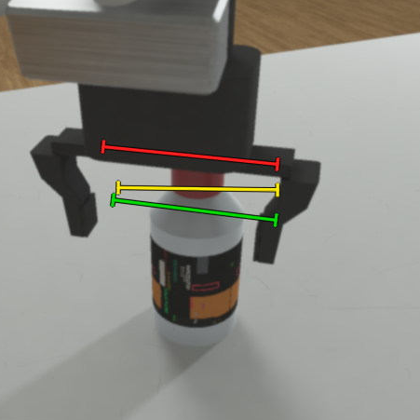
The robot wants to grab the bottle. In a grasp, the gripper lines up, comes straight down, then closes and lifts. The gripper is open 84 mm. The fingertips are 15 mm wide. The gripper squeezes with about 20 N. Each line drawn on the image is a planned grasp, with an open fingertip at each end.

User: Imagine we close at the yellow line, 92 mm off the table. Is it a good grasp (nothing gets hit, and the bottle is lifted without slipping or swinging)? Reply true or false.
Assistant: true
